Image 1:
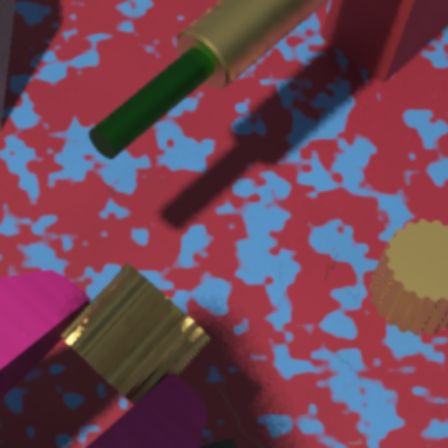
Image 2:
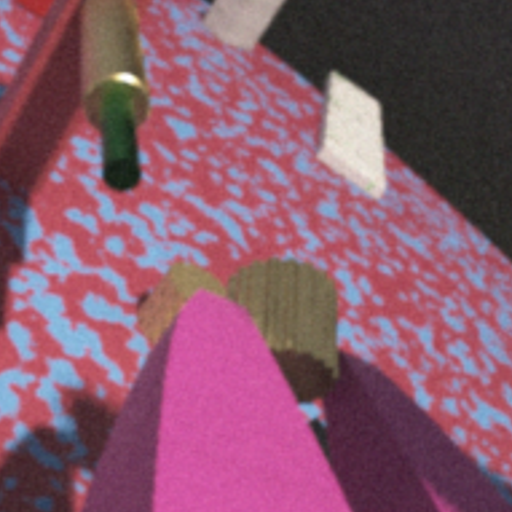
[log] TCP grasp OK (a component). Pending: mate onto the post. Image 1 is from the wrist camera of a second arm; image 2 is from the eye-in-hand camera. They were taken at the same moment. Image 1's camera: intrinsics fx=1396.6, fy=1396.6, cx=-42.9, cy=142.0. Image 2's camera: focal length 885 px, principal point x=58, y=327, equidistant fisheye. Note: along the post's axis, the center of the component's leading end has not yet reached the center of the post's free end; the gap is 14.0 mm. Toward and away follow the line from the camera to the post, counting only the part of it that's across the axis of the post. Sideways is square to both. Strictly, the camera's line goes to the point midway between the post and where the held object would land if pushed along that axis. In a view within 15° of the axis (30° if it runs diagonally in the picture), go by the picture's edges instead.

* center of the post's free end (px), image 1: x=101, y=144
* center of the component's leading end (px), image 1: x=168, y=300
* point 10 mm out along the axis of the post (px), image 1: x=62, y=177
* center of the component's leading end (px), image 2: x=281, y=292
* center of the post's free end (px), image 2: x=121, y=175
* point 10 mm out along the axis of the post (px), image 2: x=124, y=207
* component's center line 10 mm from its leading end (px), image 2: x=279, y=343
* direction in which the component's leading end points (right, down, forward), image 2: [0.17, -0.83, 0.53]
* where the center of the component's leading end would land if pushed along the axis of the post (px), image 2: x=267, y=243
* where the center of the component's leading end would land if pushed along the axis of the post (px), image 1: x=224, y=249
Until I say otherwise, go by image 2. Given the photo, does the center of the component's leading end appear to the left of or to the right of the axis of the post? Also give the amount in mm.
right, 22.4 mm
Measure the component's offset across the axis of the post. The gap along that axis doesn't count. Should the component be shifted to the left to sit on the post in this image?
Yes
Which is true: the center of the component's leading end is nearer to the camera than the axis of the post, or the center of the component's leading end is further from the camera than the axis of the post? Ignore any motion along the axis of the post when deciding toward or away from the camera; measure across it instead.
further
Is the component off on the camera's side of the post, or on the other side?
the other side
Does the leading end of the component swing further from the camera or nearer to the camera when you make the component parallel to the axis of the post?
further
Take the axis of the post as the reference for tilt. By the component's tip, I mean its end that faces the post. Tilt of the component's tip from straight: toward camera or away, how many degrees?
Toward, 15°
